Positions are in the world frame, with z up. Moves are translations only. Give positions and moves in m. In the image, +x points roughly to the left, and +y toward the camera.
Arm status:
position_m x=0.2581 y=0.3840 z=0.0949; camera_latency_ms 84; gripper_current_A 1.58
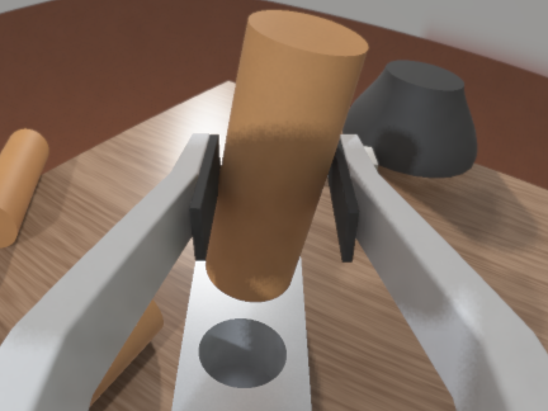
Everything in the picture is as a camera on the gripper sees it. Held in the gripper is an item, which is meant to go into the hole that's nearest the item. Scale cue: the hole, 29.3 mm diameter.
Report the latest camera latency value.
84 ms
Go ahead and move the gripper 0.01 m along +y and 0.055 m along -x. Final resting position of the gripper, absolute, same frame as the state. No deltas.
x=0.2031 y=0.3940 z=0.0949
